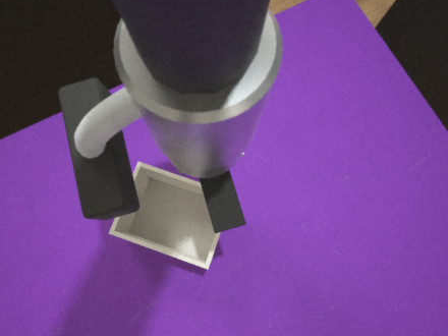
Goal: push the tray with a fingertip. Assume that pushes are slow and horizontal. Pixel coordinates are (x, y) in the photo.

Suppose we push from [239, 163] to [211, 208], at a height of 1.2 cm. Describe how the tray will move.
It slides, and turns clockwise by about 25° (seen from above).

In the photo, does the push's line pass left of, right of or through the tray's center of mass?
Right of it

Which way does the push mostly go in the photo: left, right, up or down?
down
